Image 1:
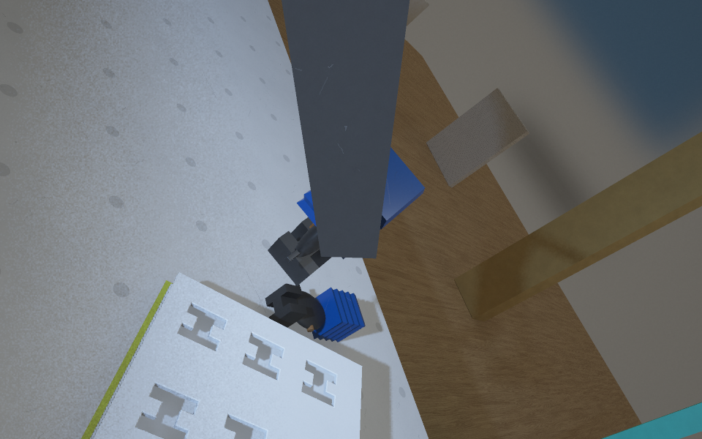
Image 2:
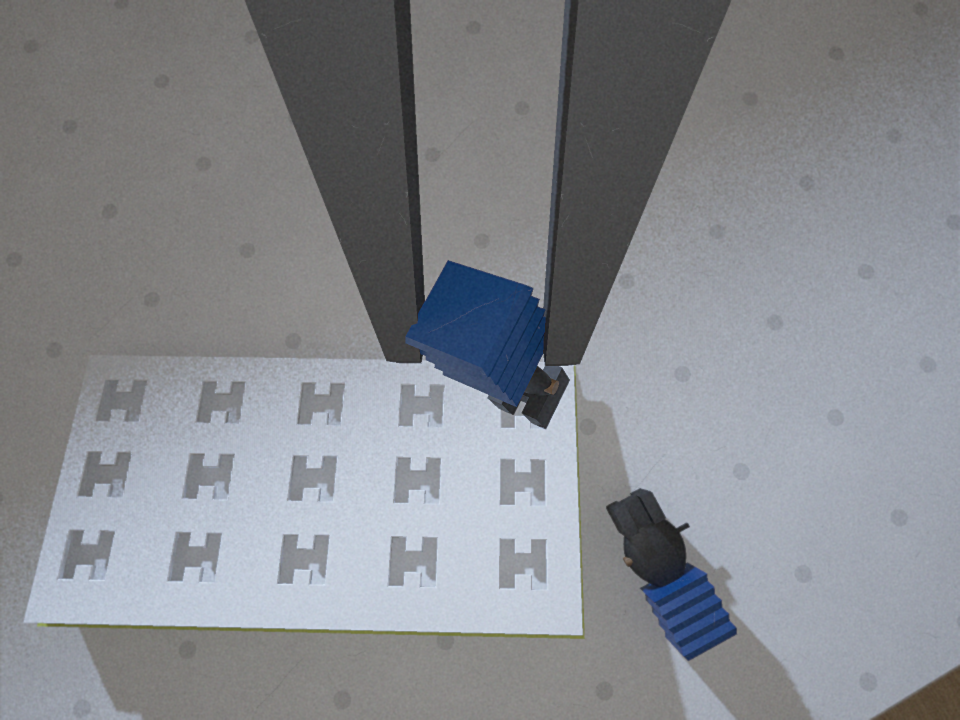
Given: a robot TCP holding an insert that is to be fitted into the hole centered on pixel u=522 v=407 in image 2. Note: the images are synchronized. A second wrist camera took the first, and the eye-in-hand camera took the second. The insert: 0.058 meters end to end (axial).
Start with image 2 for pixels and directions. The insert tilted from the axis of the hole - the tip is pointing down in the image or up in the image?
Down
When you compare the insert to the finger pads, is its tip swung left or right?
Right
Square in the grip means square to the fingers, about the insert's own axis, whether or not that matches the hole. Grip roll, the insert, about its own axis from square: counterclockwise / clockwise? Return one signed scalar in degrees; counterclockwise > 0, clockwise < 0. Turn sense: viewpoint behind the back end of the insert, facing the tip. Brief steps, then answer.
Across its tip, its midline runs from (523, 418) to (546, 372)
Square in the fingers, that would run from (535, 420) to (534, 371)
So it's rolled about 28° clockwise
So: -28
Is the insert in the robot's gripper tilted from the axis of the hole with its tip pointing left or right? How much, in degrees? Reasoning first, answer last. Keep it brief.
Tip at (534, 395)
50 mm back along its center line: (477, 327)
If it were straight, that would be at (552, 334)
The difference has a component of 74.3 px left
At about 4.46 px/mm, that's 74.3 / 4.46 = 16.7 mm
Its back end leans asin(16.7 / 50) = 20° that way, so its tip points right
So: 20 degrees right
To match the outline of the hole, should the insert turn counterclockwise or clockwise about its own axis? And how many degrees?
27 degrees counterclockwise
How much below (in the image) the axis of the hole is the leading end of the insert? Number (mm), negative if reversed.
10.8
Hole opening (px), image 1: (203, 326)
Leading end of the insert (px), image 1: (296, 257)
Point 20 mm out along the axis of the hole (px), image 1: (225, 299)
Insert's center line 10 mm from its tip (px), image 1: (308, 246)
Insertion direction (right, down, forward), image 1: [-0.59, 0.64, 0.49]
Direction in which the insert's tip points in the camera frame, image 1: [-0.49, 0.44, 0.75]
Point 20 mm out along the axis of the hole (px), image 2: (526, 393)
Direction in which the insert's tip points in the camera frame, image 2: [0.34, 0.36, 0.87]
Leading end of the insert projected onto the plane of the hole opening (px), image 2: (523, 433)
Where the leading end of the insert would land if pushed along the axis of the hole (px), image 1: (226, 336)
